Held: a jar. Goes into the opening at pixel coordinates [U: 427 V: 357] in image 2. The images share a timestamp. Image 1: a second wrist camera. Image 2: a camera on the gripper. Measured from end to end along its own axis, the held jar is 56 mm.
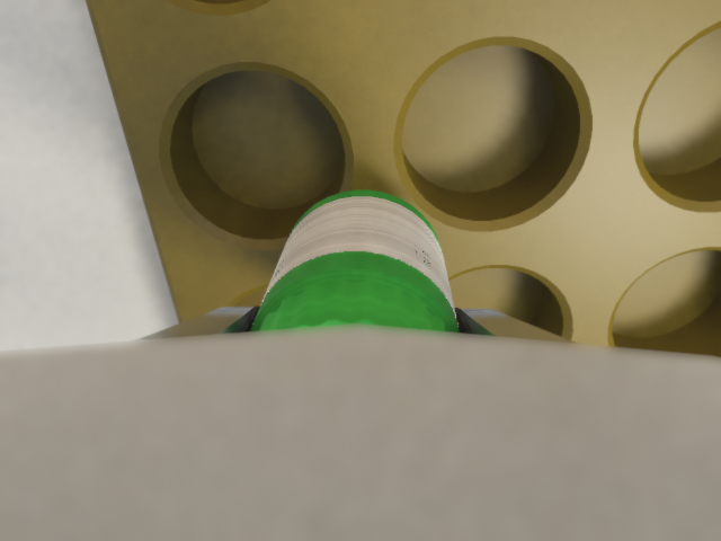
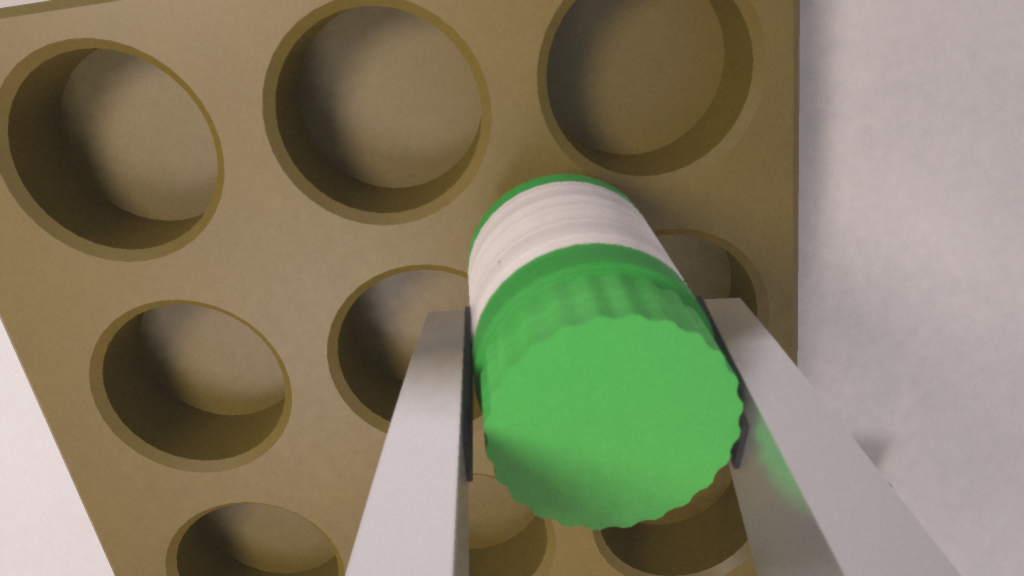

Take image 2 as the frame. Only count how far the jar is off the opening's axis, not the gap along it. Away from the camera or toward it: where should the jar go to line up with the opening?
Away from it

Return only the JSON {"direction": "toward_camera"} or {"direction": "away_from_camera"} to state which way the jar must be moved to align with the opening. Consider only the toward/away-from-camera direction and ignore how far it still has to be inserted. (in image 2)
{"direction": "away_from_camera"}

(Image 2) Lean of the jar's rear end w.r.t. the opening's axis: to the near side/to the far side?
far side

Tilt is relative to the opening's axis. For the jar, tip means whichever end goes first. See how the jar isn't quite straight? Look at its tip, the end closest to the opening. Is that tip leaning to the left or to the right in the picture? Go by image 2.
Left

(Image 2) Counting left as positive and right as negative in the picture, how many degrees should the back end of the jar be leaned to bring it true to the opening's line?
3°
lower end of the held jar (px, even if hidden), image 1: (363, 262)
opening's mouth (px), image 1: (492, 142)
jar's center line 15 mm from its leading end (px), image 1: (360, 292)
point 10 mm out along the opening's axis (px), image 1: (501, 155)
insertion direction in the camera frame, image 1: [0.00, -0.47, 0.88]
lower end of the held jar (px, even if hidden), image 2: (559, 259)
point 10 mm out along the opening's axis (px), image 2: (424, 380)
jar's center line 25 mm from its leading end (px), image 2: (578, 318)
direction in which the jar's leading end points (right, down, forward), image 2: [-0.07, -0.44, 0.90]
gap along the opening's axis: 1.0 cm
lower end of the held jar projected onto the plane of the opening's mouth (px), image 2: (555, 242)
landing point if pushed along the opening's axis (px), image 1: (363, 244)
